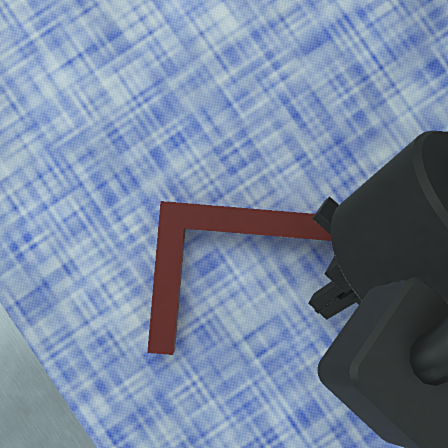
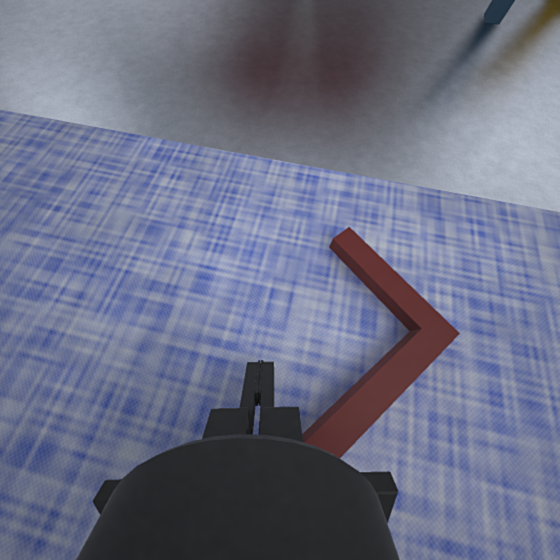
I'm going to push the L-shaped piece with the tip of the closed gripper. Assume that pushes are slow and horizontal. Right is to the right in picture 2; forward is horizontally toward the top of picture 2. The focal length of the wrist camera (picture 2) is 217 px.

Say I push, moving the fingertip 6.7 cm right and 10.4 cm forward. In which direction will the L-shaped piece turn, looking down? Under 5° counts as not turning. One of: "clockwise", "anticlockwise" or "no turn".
clockwise

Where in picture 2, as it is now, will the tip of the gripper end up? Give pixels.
(352, 220)

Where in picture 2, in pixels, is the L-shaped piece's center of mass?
(368, 353)
